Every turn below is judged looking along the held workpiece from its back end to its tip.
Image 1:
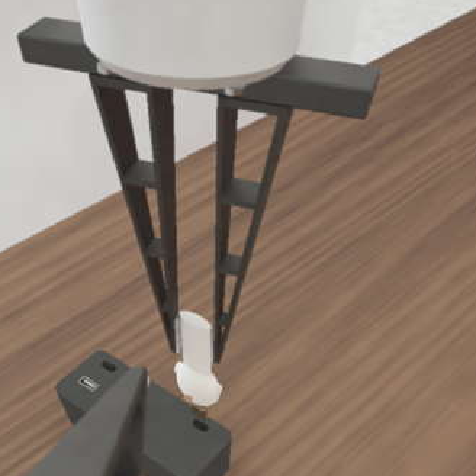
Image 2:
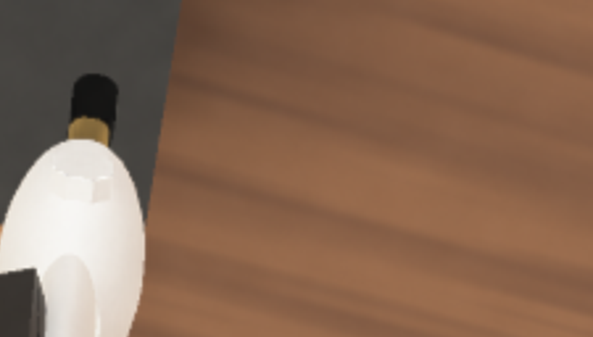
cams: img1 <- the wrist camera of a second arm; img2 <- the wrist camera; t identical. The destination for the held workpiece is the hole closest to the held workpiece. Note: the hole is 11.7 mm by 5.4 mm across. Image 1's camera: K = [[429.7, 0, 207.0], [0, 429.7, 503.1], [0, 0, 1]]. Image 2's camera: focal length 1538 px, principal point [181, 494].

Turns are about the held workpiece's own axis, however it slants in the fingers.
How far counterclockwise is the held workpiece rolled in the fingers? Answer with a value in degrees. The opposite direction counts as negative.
-20
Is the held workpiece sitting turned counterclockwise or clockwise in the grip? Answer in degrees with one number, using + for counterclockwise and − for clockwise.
-20
